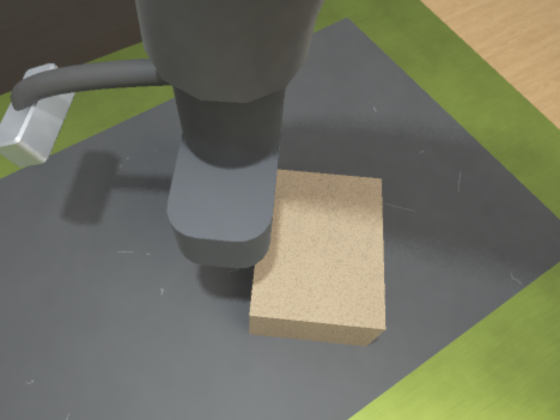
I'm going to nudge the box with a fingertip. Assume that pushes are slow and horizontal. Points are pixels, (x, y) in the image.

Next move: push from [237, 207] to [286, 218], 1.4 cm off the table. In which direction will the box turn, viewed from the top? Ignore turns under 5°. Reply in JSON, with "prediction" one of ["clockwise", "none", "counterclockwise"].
{"prediction": "clockwise"}
